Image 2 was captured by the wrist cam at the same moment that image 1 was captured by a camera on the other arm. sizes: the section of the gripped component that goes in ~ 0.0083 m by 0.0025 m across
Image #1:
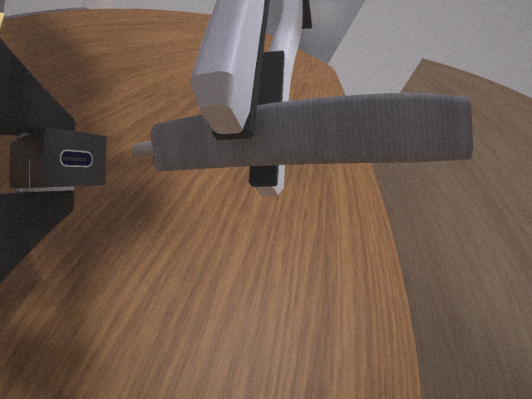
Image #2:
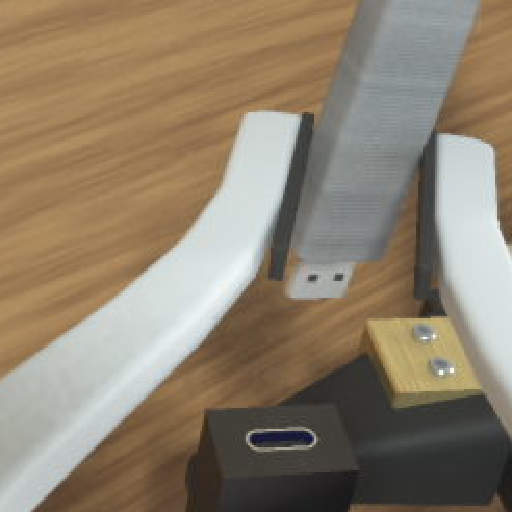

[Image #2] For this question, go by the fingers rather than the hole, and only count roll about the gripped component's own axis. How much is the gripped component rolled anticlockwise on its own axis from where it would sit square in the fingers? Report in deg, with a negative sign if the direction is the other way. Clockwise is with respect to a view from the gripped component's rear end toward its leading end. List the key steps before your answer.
Across its leading end, its midline runs from [284, 294] to [342, 292]
Square in the fingers, that would run from [281, 283] to [345, 303]
So it's rolled about 31° anticlockwise
Final answer: 31
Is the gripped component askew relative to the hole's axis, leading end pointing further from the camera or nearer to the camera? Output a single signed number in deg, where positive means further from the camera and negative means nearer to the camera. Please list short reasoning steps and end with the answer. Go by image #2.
If it were straight, the gripped component would be seen about 55° from end-on
It's seen about 57° from end-on
Its rear end leans 57 - 55 = 2° further from the camera, so its leading end points nearer to the camera
Final answer: -2
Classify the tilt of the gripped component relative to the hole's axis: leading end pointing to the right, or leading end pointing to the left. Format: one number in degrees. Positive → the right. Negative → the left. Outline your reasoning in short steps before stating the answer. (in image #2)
Leading end at [313, 293]
30 mm back along its center line: [391, 80]
If it were straight, that would be at [363, 77]
The difference has a component of 27.6 px to the right
At about 8.82 px/mm, that's 27.6 / 8.82 = 3.1 mm
Its rear end leans asin(3.1 / 30) = 6° that way, so its leading end points to the left
Final answer: -6
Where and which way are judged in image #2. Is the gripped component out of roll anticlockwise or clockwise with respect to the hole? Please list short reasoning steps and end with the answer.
Across its leading end, its midline runs from [284, 294] to [342, 292]
Matched to the hole, that would run from [282, 290] to [344, 296]
So it's rolled about 10° anticlockwise
Final answer: anticlockwise
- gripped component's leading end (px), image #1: [149, 149]
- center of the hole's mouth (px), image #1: [76, 158]
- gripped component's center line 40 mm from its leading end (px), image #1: [410, 128]
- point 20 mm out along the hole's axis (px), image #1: [135, 150]
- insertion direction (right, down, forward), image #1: [-0.95, -0.01, 0.30]
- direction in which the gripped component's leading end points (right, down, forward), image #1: [-0.91, -0.01, 0.41]
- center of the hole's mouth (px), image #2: [281, 439]
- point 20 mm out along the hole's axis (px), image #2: [310, 315]
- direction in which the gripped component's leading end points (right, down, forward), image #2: [-0.31, 0.88, 0.35]
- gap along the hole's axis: 23.2 mm
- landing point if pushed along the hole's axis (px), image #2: [280, 438]
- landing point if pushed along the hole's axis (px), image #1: [77, 159]
